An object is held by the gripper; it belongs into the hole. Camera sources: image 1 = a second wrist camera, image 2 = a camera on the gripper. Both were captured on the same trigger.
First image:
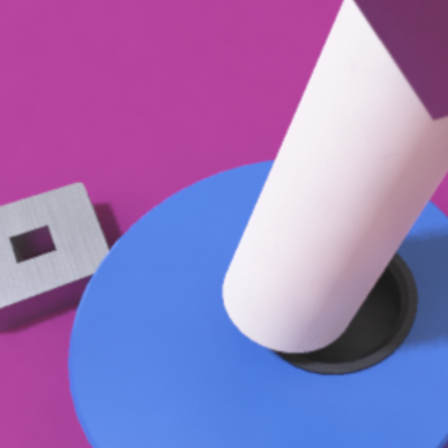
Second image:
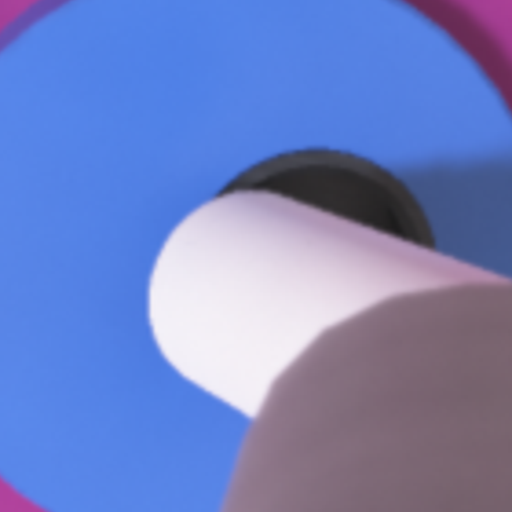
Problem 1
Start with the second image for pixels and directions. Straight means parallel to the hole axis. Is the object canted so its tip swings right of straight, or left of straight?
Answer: Left
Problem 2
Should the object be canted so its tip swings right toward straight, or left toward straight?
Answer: Right
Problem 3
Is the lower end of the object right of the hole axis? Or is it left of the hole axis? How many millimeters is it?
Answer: left, 11.2 mm
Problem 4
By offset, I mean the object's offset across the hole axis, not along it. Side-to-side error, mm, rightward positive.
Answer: -11.2 mm
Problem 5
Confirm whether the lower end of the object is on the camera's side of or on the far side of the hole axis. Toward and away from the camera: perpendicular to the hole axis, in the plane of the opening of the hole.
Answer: camera's side
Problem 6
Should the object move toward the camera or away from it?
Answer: away
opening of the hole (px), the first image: x=339, y=298
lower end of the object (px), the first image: x=290, y=295
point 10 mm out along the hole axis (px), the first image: x=339, y=279
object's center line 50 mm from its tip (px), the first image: x=362, y=162
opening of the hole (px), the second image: x=314, y=273
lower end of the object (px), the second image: x=245, y=292
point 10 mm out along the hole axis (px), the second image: x=325, y=294
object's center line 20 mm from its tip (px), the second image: x=308, y=322
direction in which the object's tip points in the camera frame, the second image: [-0.59, -0.24, 0.77]
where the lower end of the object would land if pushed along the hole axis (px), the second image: x=240, y=279
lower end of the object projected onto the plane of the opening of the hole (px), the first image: x=292, y=305
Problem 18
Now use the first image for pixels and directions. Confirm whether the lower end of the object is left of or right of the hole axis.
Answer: left
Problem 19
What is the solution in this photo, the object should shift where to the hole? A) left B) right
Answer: B
